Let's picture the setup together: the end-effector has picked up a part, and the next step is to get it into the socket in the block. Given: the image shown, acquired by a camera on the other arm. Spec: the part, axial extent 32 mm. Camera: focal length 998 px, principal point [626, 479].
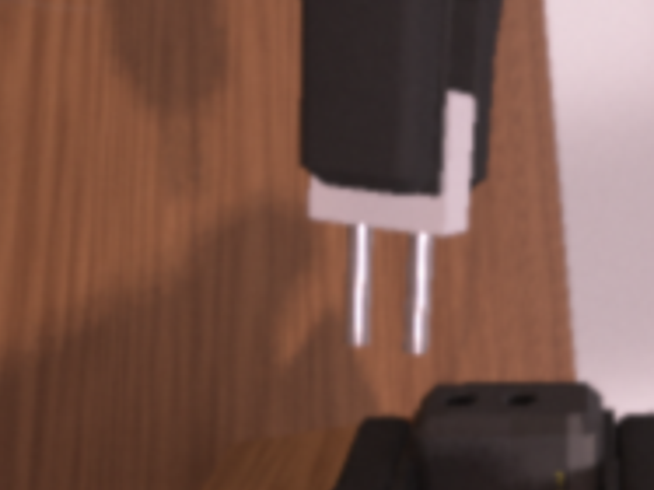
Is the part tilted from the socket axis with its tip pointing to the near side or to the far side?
Near side
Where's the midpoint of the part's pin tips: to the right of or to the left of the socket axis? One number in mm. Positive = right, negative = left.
-13
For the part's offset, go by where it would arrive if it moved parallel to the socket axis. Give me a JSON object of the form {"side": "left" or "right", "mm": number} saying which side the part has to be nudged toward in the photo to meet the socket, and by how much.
{"side": "right", "mm": 13}
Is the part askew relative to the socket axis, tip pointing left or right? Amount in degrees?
8.6 degrees left
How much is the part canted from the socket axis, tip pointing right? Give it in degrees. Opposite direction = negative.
-8.6
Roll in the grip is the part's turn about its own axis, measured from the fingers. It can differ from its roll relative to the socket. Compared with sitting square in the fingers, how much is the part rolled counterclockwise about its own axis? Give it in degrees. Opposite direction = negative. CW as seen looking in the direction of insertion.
2.1
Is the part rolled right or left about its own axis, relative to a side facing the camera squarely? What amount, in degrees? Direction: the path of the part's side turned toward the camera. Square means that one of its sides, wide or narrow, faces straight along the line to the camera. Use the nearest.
20.5 degrees left
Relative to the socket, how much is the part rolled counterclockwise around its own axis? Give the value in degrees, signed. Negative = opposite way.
-10.2
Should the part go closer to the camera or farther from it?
Closer
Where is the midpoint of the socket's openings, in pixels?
[491, 398]
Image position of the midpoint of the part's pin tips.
[385, 347]
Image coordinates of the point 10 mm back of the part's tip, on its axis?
[388, 269]
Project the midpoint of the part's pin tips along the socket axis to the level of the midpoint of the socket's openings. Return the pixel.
[391, 390]
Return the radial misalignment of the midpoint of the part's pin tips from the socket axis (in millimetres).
14
